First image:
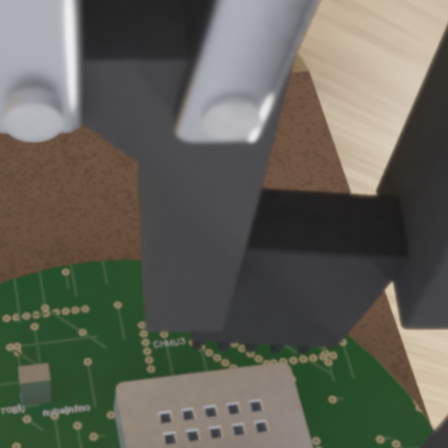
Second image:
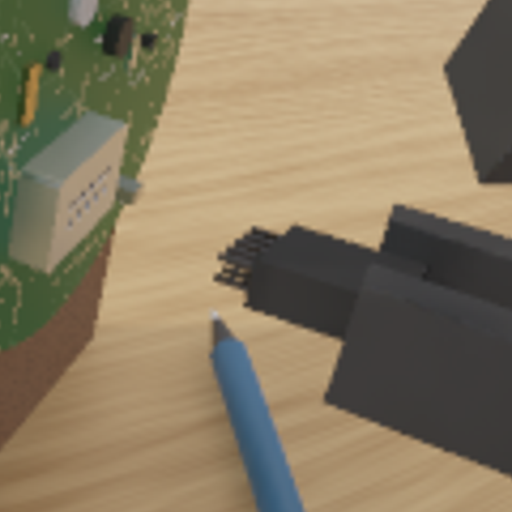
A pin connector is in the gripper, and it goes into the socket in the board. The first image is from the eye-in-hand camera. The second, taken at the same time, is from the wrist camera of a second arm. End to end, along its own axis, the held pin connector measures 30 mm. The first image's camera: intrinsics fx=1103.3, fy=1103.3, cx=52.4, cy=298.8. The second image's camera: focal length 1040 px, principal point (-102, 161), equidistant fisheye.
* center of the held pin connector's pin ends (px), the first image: (247, 336)
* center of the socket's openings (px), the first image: (213, 421)
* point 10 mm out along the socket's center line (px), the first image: (221, 392)
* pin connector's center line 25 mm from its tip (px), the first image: (308, 243)
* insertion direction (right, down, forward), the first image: [0.01, 0.52, 0.85]
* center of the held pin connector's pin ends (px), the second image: (233, 252)
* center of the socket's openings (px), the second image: (89, 195)
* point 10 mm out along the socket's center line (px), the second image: (144, 215)
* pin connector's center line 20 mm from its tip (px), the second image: (351, 290)
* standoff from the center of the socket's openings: 26 mm
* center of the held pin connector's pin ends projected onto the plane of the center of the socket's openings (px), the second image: (86, 198)
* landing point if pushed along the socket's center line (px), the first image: (222, 421)

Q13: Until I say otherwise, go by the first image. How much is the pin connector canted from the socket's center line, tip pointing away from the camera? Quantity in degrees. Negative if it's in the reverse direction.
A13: 3

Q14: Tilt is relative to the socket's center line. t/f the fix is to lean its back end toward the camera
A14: false

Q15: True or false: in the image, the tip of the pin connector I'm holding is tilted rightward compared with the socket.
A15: False

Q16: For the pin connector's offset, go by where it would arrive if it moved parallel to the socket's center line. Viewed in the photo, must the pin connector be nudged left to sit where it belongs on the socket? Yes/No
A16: Yes

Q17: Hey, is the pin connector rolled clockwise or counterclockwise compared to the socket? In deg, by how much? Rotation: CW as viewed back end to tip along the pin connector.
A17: clockwise, 7°

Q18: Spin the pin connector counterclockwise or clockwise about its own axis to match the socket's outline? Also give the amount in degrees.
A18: counterclockwise, 7°

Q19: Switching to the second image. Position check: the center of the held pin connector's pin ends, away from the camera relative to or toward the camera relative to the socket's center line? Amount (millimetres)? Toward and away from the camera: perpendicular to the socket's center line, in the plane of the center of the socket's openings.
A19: toward, 1 mm

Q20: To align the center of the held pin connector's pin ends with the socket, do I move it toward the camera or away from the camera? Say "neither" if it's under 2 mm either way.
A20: neither
